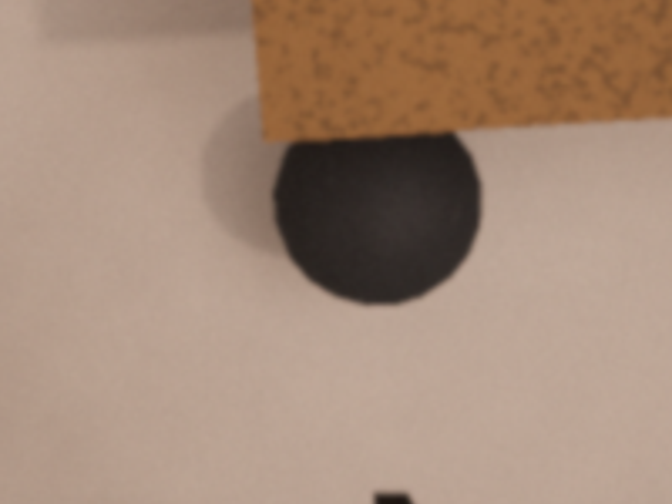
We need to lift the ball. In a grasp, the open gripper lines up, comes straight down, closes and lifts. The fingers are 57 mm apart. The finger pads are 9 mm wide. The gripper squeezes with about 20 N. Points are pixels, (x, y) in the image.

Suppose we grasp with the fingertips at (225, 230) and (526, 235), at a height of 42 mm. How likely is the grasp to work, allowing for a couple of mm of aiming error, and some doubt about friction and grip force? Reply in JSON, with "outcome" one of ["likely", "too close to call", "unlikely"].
{"outcome": "unlikely"}
